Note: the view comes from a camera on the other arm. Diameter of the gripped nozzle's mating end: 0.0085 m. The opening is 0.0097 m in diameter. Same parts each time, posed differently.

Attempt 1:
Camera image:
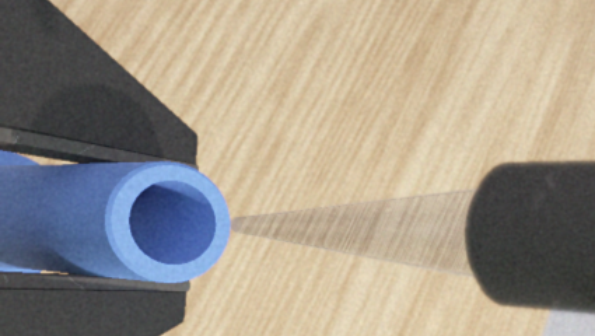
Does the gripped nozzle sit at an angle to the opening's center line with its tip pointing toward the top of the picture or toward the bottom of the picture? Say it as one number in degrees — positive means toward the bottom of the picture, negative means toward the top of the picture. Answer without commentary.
0
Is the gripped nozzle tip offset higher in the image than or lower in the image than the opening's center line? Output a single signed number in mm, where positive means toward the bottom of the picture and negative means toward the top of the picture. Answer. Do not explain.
0
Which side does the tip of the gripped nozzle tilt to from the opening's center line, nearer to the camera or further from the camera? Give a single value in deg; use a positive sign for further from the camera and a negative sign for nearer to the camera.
0
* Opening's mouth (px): (174, 222)
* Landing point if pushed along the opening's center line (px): (174, 222)
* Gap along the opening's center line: 11 mm

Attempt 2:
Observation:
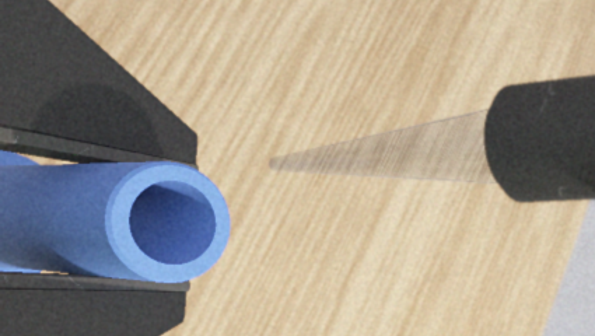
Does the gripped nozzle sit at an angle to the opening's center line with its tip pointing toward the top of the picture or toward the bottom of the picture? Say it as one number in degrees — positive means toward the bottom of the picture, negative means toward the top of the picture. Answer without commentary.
3
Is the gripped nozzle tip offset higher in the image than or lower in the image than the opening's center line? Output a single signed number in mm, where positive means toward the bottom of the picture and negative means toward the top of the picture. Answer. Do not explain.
-7
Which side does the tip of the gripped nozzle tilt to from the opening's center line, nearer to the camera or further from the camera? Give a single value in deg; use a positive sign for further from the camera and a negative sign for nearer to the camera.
-3
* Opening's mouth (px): (174, 222)
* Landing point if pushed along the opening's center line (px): (256, 164)
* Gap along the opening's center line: 3 mm

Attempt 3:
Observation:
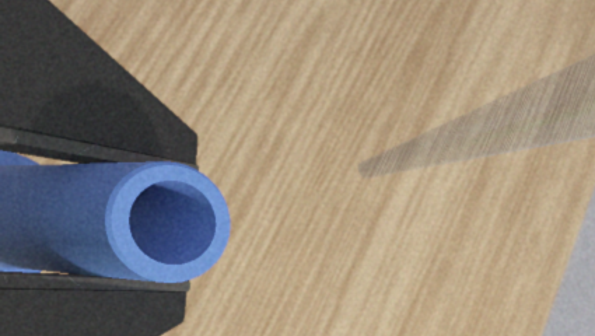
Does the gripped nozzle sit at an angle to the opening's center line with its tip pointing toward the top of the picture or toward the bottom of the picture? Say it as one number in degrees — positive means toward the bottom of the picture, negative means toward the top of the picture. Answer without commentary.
14
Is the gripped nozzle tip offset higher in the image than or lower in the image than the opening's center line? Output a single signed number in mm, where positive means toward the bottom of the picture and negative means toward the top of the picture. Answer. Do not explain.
-6
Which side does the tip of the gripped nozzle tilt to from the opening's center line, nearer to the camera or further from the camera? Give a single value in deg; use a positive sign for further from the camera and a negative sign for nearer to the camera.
-8
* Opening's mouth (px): (174, 222)
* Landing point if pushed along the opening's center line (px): (192, 172)
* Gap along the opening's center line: 27 mm

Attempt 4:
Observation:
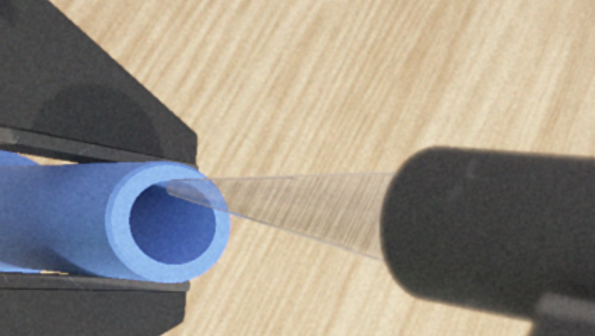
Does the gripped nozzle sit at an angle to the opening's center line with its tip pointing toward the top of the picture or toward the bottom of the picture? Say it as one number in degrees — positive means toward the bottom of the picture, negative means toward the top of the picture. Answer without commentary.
-5
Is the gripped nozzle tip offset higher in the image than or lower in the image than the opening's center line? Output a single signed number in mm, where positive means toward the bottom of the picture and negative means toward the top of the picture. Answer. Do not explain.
-4
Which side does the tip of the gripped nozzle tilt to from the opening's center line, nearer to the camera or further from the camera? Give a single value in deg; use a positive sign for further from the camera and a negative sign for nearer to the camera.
2
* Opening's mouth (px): (174, 222)
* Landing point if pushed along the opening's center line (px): (127, 187)
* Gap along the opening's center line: 8 mm

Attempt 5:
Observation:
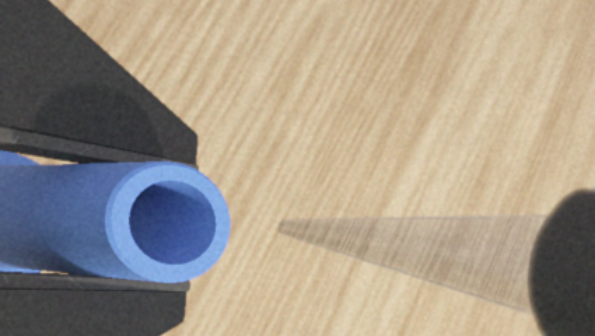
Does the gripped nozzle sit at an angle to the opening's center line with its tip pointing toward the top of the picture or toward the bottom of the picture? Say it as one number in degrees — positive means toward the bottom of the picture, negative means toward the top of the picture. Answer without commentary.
-4
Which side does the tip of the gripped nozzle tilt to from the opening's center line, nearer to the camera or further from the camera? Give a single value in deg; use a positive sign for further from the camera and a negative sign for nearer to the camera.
4
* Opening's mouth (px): (174, 222)
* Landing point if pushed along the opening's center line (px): (161, 222)
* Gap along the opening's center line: 20 mm

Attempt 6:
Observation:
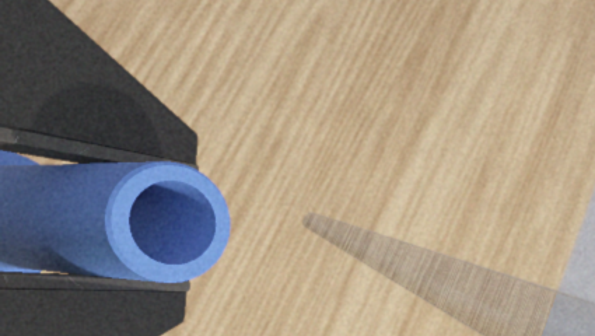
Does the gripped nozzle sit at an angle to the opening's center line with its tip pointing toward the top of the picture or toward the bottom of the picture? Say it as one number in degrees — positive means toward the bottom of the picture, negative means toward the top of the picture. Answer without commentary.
-19
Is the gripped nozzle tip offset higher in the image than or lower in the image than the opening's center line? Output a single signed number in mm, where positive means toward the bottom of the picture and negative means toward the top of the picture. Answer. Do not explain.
-1
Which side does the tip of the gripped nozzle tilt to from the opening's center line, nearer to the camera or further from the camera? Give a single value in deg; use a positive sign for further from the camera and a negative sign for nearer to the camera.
-8
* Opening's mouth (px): (174, 222)
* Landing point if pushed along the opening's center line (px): (164, 215)
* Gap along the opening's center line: 23 mm

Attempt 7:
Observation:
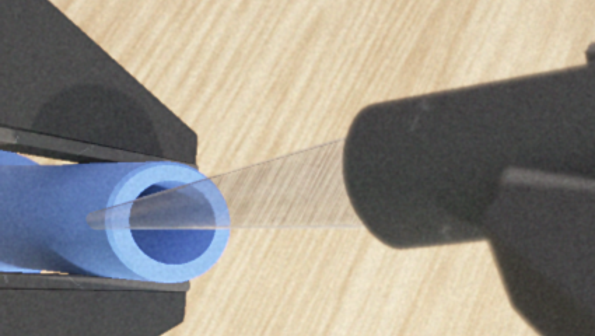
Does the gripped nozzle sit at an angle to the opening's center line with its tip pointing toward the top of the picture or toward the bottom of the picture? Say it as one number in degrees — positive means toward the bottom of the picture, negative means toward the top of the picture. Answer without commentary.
7
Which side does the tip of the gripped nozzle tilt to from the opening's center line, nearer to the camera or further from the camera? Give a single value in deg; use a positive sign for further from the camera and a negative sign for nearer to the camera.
-8
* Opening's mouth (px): (174, 222)
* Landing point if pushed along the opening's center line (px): (80, 220)
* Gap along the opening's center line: 3 mm

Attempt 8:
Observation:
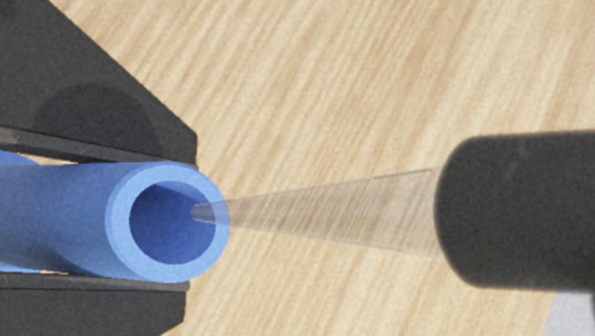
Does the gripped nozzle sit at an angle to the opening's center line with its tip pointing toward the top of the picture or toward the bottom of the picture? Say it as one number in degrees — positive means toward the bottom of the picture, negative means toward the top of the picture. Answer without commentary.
1
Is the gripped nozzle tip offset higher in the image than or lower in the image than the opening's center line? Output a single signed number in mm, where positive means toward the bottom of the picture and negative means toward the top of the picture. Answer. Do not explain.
-1
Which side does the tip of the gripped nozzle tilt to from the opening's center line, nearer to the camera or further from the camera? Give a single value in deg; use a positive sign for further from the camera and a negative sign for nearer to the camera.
-1
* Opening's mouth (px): (174, 222)
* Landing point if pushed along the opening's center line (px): (137, 211)
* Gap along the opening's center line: 10 mm
